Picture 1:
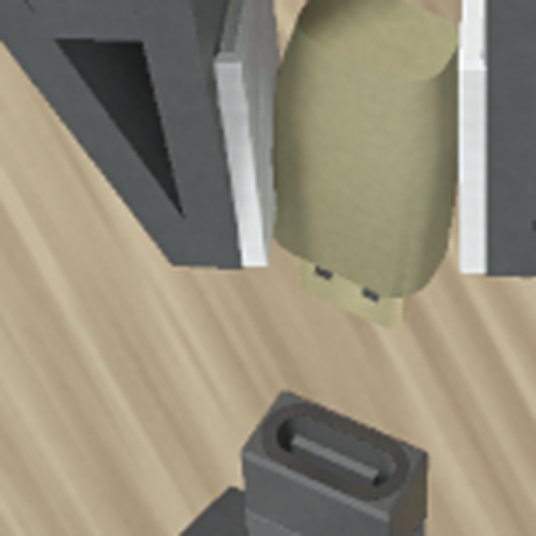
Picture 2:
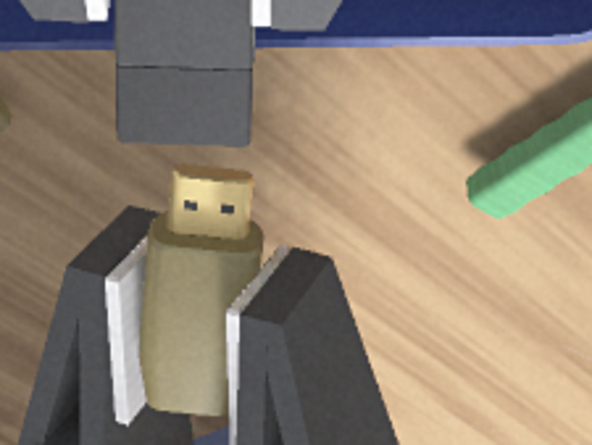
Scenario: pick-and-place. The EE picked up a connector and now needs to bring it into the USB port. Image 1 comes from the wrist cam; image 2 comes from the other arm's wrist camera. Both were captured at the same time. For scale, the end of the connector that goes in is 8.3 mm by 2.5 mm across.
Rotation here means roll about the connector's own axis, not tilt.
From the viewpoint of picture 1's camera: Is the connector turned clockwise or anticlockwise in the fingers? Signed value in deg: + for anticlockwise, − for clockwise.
-23
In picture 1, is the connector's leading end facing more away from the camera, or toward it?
Away
